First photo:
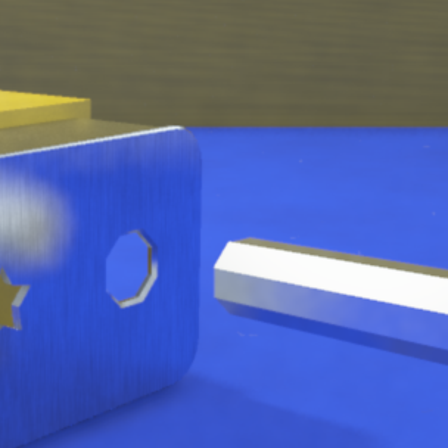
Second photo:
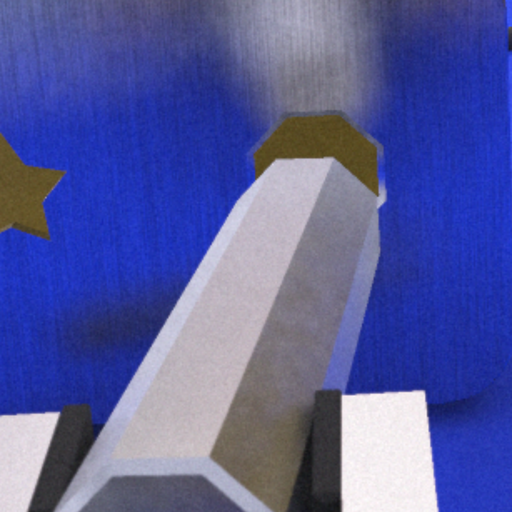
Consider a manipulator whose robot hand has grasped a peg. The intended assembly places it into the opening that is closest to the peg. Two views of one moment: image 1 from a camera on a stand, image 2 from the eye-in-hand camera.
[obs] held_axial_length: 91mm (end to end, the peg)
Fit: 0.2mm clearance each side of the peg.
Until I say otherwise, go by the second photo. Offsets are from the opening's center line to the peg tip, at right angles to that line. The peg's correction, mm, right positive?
0.6 mm
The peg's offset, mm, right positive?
-0.6 mm
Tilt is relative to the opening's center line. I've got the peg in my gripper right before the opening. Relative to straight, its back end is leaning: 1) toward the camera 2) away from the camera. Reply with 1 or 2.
1
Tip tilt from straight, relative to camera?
2.2° away from the camera.
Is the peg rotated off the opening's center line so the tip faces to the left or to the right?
Right
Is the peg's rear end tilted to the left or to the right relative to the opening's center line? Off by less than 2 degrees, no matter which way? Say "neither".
Left
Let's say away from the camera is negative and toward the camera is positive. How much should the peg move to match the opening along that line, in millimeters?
-4.3 mm
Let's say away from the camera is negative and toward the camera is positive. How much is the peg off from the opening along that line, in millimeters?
+4.3 mm
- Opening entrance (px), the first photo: [132, 268]
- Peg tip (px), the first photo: [237, 275]
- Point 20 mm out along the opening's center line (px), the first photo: [191, 282]
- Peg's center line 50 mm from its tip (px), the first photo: [418, 311]
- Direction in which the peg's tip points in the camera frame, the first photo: [-0.64, -0.17, 0.75]
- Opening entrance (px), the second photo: [316, 177]
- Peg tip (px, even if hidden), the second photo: [309, 224]
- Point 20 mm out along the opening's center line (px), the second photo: [314, 221]
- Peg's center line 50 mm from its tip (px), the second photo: [249, 369]
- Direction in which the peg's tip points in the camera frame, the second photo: [0.05, -0.23, 0.97]
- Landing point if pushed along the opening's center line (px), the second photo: [313, 148]
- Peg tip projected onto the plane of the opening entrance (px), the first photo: [131, 252]
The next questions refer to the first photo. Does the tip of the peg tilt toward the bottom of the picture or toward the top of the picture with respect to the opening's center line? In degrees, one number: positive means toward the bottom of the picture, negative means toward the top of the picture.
0.8
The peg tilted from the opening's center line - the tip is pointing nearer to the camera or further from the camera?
Further
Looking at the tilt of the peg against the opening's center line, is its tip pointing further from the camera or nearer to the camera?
Further
